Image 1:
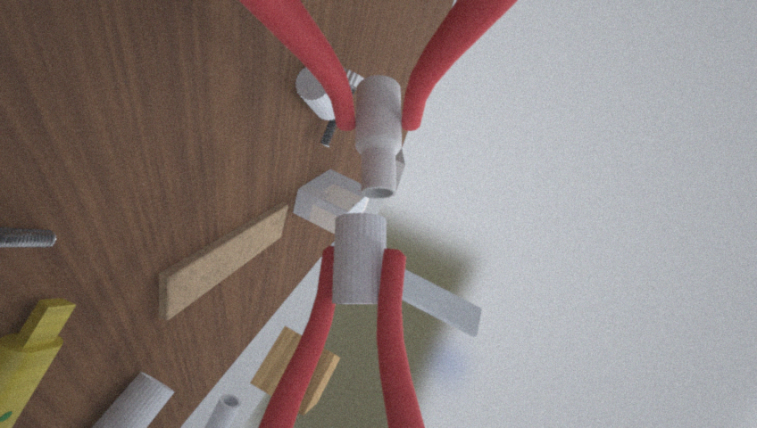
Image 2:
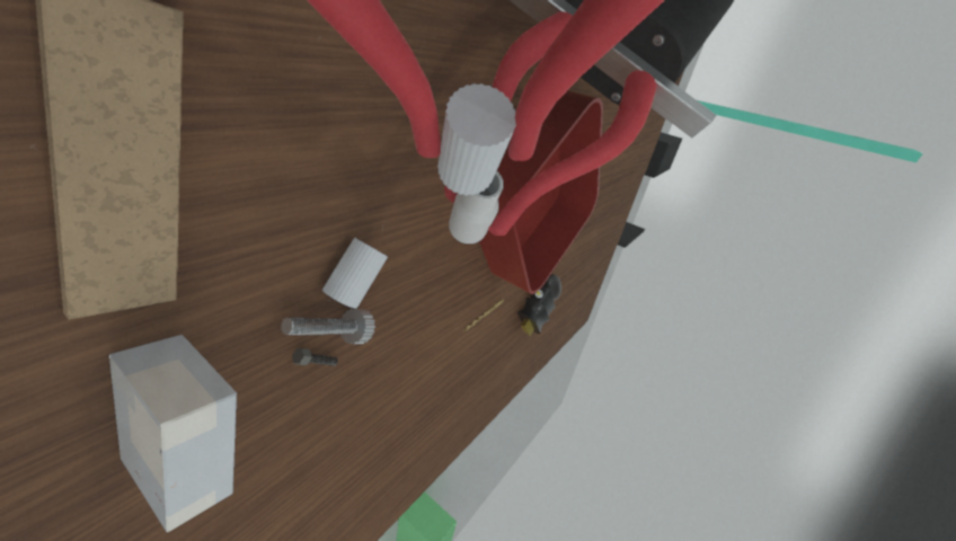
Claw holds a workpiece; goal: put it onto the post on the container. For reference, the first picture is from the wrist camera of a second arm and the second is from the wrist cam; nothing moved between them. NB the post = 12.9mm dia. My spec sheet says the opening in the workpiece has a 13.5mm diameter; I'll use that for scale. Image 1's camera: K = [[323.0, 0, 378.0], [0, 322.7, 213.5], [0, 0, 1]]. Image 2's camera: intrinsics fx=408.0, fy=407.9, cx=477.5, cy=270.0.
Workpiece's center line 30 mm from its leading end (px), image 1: [359, 303]
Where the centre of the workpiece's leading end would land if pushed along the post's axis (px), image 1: [361, 197]
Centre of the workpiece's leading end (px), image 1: [360, 219]
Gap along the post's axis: 8.6 mm
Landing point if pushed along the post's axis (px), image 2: [462, 180]
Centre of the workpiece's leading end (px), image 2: [466, 169]
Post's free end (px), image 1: [378, 193]
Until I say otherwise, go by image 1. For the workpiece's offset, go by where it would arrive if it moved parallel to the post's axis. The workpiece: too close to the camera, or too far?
Too far
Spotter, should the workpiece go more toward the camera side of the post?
Yes
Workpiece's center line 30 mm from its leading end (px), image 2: [481, 114]
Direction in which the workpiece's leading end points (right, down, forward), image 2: [-0.16, 0.24, 0.96]
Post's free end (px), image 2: [485, 182]
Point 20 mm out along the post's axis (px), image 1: [378, 247]
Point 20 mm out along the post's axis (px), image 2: [497, 153]
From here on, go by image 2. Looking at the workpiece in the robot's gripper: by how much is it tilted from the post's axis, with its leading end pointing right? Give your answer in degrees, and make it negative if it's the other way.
0
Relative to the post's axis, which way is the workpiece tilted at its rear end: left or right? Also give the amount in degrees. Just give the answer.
0°
